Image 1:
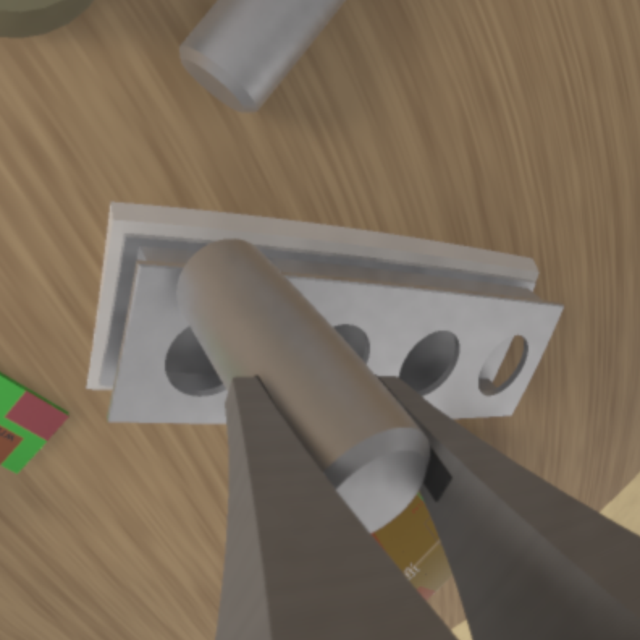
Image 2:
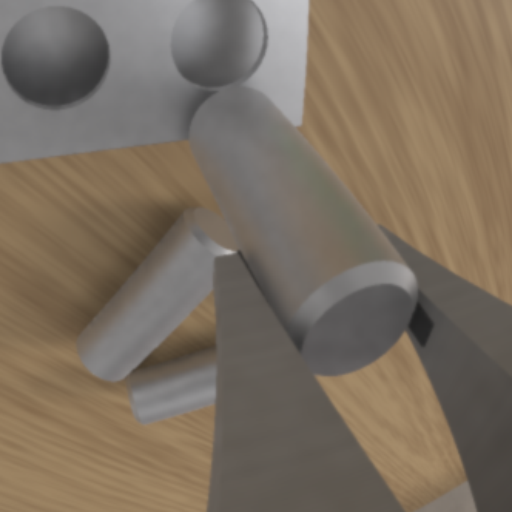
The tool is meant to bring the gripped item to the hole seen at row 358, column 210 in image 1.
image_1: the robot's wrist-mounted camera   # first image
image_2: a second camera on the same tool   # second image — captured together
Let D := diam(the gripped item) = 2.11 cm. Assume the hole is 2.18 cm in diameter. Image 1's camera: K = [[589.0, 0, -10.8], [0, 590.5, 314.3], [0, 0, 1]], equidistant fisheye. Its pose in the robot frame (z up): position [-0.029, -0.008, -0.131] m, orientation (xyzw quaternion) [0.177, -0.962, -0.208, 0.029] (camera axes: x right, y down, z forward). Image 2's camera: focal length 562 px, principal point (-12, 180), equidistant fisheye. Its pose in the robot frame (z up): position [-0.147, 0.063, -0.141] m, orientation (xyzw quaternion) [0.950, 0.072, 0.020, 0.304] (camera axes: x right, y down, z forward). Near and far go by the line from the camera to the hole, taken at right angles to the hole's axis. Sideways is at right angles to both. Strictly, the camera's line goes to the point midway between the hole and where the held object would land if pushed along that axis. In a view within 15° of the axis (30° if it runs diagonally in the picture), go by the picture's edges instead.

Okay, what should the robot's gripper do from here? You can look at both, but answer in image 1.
Tilt the gripped item's back end 2.3° to the left, pivoting on its tip. Move the gripped item 10.5 mm to the left and 16.8 mm further from the camera. Then guide it straight in.
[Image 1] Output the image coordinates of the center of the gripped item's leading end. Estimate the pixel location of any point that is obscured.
(220, 281)
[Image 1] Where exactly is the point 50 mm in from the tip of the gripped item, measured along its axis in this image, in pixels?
(335, 439)
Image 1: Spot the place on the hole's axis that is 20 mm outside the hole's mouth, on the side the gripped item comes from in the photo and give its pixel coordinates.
(237, 414)
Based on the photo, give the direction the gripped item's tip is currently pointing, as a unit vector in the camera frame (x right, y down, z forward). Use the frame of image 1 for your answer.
[-0.03, -0.50, 0.87]
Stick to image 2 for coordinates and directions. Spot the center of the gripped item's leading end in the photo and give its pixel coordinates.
(232, 128)
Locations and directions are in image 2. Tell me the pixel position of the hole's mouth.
(220, 41)
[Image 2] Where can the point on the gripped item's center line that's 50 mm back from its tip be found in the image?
(326, 275)
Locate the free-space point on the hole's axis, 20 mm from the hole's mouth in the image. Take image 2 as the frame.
(260, 74)
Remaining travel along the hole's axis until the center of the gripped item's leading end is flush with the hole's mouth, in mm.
0.6 mm
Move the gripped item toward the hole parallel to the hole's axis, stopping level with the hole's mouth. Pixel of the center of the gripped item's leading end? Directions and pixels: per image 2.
(231, 127)
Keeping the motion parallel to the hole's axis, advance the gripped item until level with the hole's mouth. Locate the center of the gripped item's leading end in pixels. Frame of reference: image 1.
(219, 280)
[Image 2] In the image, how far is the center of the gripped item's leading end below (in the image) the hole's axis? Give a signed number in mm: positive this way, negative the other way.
19.0
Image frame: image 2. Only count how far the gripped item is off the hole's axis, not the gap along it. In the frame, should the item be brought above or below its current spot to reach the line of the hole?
Above
